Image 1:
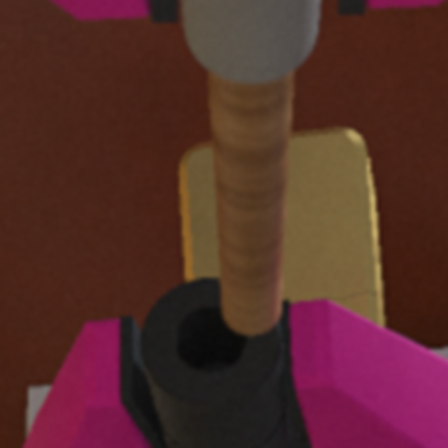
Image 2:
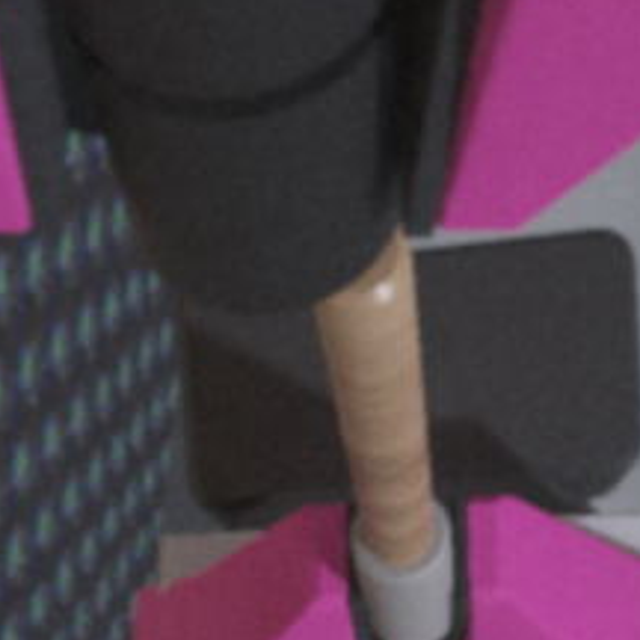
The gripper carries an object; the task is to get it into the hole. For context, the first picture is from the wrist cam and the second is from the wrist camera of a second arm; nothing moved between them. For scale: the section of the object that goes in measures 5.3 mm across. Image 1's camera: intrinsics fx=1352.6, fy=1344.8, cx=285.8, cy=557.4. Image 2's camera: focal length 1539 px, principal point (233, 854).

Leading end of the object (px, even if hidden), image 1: (251, 309)
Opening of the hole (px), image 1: (210, 339)
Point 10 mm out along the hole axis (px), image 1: (202, 289)
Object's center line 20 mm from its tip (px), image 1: (251, 210)
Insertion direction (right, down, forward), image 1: [0.02, 0.27, 0.96]
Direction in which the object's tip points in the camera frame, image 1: [-0.02, 0.20, 0.98]
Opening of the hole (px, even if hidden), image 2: (266, 190)
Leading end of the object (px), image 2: (357, 254)
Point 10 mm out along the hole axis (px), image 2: (284, 306)
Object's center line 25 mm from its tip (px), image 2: (386, 443)
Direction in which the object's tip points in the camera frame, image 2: [-0.15, -0.12, -0.98]
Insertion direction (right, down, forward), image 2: [-0.12, -0.19, -0.97]
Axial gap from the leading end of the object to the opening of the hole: 5 mm
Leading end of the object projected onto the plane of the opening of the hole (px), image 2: (353, 190)
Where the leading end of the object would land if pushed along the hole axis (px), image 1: (253, 334)
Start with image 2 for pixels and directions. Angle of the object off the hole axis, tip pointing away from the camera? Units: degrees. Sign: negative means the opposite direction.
-4
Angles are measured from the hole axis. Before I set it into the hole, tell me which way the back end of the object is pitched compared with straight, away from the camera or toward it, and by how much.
Away from the camera by 4°
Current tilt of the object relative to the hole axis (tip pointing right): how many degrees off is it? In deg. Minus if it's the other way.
-3
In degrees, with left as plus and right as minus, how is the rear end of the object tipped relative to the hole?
-3°
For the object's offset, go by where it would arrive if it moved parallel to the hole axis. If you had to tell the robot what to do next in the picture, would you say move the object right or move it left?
I'd say move it left.
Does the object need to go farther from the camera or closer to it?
Farther from the camera, by 1 mm.
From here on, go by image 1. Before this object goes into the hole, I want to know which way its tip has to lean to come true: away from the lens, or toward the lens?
Toward the lens
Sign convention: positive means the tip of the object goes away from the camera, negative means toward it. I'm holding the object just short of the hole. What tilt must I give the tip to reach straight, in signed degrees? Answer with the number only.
-5
